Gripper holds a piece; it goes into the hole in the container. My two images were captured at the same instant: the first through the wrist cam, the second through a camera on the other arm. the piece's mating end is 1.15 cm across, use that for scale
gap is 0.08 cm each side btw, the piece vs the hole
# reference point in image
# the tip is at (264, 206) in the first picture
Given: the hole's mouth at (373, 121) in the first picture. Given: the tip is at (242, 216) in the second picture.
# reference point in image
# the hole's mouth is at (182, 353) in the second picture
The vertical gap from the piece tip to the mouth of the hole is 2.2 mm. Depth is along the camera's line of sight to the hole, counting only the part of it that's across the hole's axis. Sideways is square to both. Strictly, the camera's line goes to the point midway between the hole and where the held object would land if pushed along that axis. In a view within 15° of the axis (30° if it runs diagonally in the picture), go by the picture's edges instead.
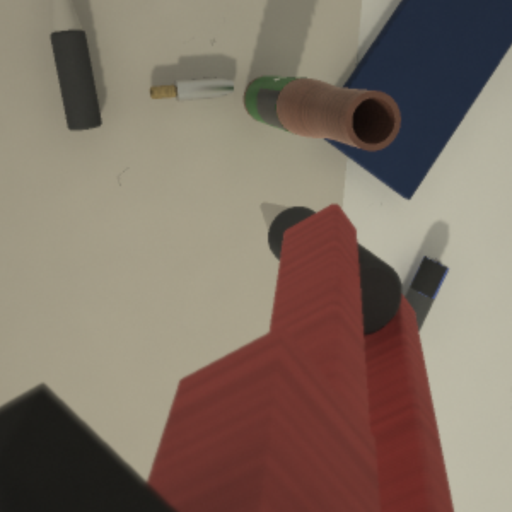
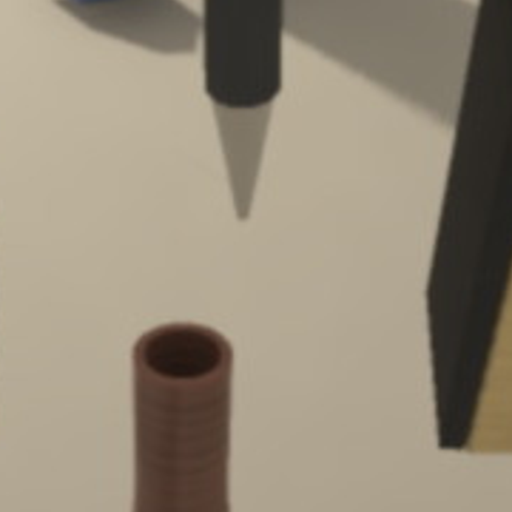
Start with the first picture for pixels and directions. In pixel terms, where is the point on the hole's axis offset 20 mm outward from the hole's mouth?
(407, 127)
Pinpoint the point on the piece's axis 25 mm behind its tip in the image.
(293, 232)
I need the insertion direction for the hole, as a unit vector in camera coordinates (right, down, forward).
[-0.34, -0.13, 0.93]
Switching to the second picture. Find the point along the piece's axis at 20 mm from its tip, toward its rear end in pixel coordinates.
(242, 120)
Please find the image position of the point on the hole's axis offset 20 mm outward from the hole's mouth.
(183, 255)
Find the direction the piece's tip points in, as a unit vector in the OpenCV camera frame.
[0.01, 0.76, 0.65]
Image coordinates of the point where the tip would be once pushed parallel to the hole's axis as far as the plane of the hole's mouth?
(242, 226)
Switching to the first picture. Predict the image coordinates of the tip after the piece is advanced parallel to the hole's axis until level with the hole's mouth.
(262, 204)
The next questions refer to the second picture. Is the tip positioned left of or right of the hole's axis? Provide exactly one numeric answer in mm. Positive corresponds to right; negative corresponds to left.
+10
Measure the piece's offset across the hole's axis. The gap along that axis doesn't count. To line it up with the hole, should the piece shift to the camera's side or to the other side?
the camera's side
